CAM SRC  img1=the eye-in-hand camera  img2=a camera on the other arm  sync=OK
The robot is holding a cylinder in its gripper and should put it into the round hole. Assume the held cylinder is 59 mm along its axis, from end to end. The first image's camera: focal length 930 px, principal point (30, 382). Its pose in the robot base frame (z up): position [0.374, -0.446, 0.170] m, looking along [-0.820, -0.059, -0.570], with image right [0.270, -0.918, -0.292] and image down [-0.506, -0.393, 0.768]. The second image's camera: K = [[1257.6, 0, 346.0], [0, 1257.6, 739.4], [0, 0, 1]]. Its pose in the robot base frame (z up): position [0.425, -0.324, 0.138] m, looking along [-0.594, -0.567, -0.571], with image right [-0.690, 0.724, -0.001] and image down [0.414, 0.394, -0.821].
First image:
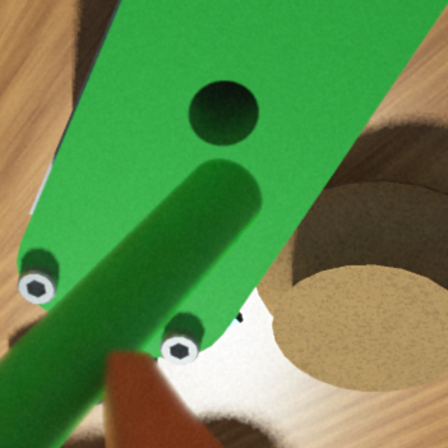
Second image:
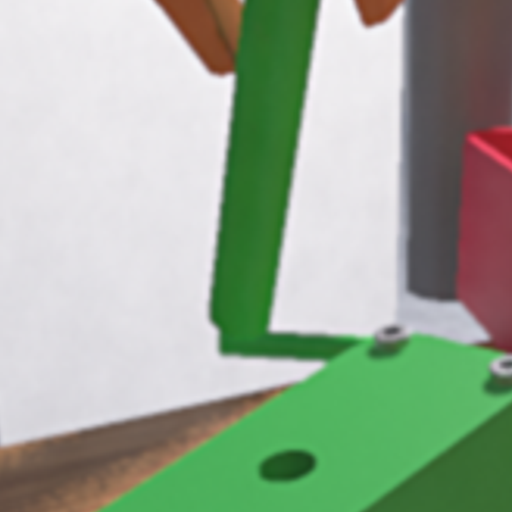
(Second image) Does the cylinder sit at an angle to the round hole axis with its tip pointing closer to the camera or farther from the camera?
farther

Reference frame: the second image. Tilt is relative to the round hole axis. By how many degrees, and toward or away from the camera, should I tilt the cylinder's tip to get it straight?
10 degrees, toward the camera.
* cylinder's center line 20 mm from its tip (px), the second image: (255, 195)

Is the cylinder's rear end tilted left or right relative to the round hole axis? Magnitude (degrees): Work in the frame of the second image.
18 deg right
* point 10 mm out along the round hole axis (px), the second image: (275, 410)
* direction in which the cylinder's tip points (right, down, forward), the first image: [0.55, -0.57, 0.61]
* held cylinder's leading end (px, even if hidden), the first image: (227, 192)
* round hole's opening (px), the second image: (287, 466)
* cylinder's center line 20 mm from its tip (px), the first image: (149, 274)
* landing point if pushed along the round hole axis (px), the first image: (241, 103)
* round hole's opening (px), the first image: (223, 114)
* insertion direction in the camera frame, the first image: [0.23, -0.65, 0.73]
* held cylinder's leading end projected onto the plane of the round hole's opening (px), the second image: (270, 470)
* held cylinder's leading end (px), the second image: (238, 324)
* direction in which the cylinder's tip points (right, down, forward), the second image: [-0.18, 0.63, 0.76]
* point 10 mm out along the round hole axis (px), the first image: (217, 146)
